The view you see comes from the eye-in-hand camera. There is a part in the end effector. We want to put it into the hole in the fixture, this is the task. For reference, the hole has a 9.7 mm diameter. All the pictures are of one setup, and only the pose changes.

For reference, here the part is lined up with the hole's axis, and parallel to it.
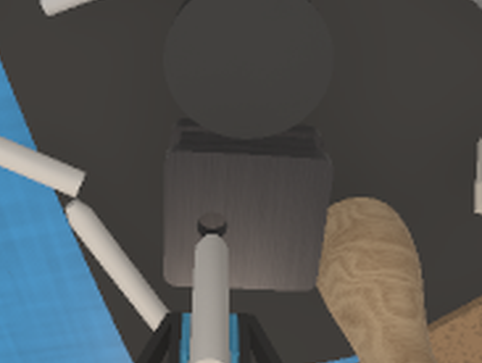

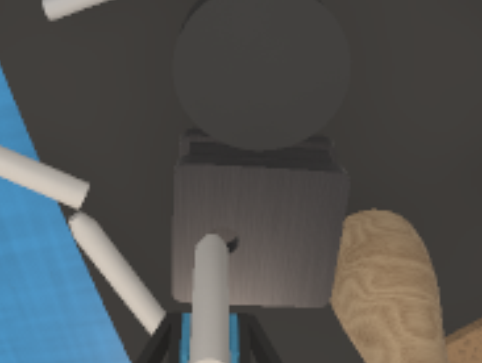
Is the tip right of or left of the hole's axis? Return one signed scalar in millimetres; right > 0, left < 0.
-3.3
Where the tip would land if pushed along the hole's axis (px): (211, 241)
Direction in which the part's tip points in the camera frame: [-0.06, -0.62, 0.78]
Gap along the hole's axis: 0.2 mm
